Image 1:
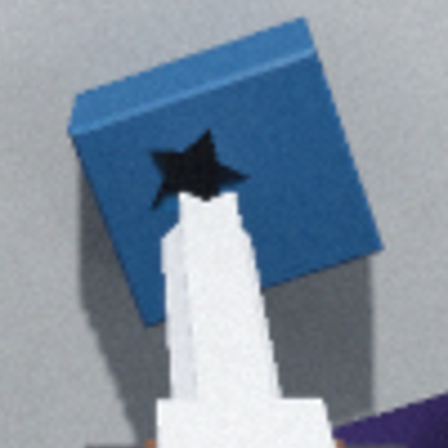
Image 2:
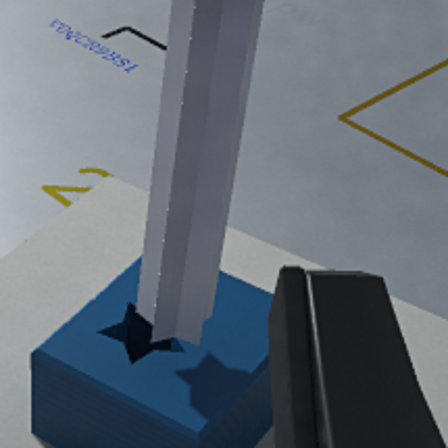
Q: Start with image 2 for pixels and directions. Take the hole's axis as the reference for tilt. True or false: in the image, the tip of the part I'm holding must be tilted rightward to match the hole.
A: True
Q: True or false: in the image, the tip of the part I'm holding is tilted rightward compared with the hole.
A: False
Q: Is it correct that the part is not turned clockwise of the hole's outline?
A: No
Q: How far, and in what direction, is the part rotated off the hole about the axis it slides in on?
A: 19 degrees clockwise
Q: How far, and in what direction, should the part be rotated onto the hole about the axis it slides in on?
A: 19 degrees counterclockwise
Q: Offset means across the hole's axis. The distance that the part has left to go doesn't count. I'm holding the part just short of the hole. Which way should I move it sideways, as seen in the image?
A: Left.
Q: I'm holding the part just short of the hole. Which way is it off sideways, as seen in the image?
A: Right.
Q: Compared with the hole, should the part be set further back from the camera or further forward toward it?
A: Further back
